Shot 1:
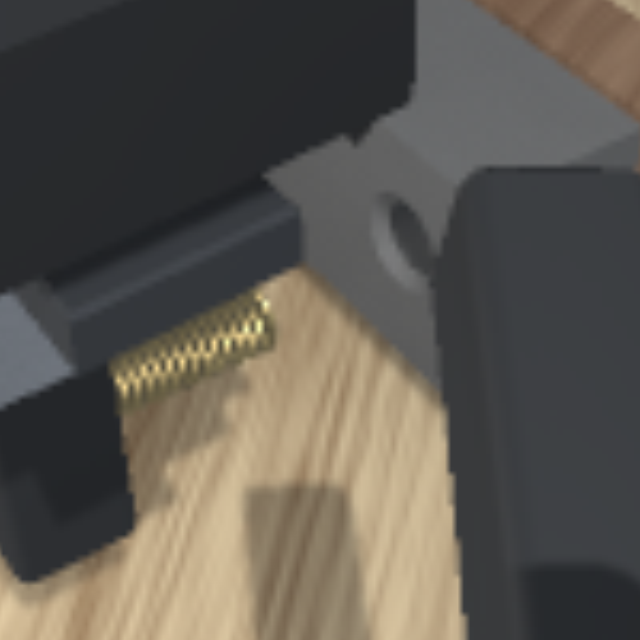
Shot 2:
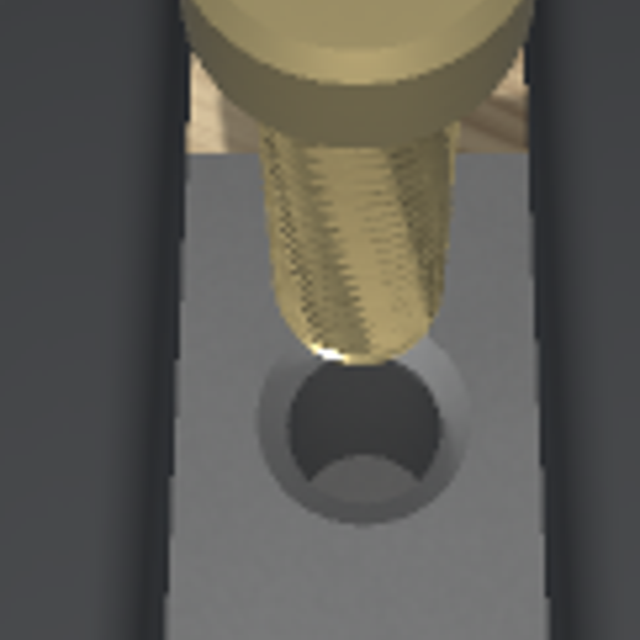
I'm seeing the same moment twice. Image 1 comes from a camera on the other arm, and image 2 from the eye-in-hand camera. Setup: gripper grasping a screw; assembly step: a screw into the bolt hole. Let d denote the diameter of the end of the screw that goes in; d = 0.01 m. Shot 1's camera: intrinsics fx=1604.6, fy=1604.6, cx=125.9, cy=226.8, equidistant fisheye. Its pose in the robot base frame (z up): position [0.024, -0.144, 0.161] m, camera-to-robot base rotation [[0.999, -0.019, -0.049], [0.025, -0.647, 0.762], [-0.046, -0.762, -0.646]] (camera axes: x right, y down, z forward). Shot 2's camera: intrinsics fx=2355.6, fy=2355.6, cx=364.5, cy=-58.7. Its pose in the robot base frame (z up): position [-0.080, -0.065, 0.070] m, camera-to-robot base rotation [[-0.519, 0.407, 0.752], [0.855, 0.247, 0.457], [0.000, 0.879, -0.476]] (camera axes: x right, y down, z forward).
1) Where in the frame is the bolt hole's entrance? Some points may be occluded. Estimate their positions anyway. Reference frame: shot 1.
[401, 242]
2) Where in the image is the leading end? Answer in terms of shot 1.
[257, 314]
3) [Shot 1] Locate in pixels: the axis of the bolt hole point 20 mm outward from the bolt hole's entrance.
[275, 299]
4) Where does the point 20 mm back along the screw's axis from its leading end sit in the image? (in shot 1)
[119, 376]
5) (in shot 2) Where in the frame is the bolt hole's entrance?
[363, 418]
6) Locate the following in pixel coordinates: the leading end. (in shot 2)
[359, 285]
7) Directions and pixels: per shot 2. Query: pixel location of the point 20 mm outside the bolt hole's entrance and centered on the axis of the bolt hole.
[363, 317]
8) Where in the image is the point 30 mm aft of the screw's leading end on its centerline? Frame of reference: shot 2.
[357, 61]
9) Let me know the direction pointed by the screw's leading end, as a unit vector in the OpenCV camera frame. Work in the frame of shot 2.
[0.00, 0.48, 0.88]
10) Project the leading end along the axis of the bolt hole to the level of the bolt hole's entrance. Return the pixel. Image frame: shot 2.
[360, 405]
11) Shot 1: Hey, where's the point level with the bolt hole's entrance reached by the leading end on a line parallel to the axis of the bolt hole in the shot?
[402, 249]
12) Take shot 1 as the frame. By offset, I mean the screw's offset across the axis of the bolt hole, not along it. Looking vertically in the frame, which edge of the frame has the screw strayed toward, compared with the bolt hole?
The bottom edge
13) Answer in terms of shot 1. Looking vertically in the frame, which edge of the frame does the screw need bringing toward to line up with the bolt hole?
The top edge
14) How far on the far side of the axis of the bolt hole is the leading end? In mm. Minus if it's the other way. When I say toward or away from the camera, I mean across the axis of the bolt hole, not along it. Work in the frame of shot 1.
1
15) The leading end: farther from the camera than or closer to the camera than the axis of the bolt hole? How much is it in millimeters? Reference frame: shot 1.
farther, 1 mm
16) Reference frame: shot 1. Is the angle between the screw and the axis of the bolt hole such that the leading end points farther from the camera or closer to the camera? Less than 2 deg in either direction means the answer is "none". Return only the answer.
none
